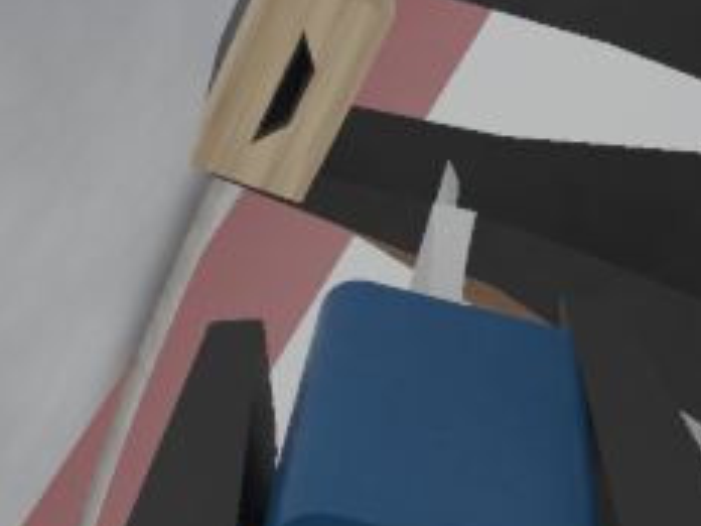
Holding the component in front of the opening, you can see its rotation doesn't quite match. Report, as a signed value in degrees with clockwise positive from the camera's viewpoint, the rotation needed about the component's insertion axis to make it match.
+9.9 degrees
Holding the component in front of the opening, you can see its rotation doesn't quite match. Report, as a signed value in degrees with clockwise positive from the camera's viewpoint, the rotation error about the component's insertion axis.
-9.9 degrees
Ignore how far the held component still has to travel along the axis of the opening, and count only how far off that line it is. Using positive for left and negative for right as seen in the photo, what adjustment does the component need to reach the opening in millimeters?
+16.1 mm
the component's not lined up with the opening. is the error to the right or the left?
to the right
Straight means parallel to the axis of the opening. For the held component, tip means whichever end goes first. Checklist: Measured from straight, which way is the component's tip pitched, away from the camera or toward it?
The tip is pitched 7.2° away from the camera.
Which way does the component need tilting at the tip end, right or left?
Left
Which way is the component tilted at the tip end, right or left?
Right
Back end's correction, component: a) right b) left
a
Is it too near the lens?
No
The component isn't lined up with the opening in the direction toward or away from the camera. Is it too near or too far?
Too far
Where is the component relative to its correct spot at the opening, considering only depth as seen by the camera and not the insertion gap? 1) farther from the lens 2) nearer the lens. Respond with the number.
1
